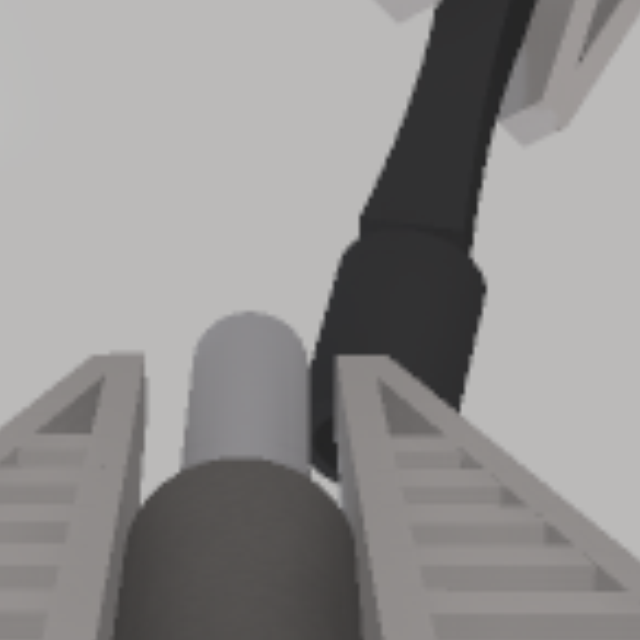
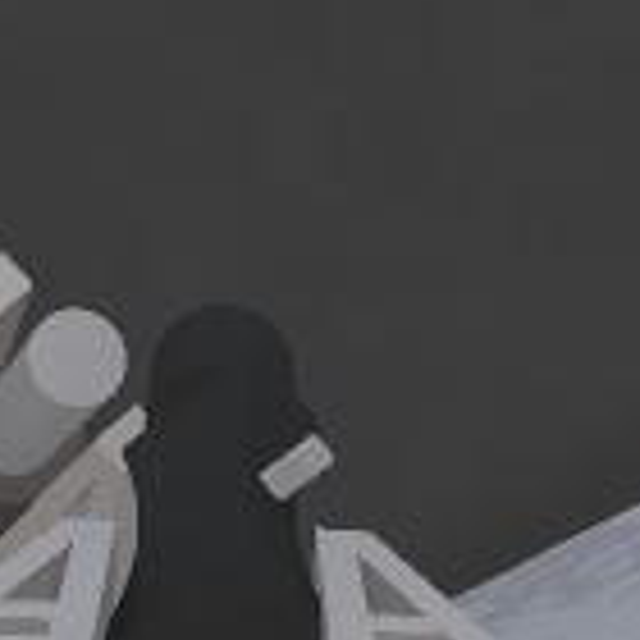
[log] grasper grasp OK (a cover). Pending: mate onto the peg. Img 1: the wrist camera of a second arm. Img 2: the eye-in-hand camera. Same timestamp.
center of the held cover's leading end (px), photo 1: (369, 449)
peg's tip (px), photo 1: (250, 366)
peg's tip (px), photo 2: (77, 357)
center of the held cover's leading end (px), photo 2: (222, 372)
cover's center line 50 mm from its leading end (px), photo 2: (215, 566)
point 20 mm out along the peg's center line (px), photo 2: (121, 305)
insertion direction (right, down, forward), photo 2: [-0.27, 0.11, 0.96]
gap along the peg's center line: 3.7 mm
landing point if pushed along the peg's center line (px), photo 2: (213, 381)
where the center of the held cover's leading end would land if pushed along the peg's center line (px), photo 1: (370, 466)

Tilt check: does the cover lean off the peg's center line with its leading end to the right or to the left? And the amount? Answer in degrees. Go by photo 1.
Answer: left, 13°

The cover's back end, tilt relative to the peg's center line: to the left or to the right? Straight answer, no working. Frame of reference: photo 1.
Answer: right

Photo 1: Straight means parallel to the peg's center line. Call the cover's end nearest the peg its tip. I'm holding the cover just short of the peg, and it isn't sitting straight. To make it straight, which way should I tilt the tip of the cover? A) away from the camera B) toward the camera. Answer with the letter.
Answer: B

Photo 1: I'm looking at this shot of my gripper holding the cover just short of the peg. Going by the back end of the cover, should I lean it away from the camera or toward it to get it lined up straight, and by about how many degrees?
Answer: Away from the camera, 31°

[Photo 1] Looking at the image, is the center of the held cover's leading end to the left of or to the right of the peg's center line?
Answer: right

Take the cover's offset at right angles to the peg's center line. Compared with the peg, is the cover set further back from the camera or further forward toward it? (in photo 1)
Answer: Further back

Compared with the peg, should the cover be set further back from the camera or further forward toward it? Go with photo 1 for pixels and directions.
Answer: Further forward
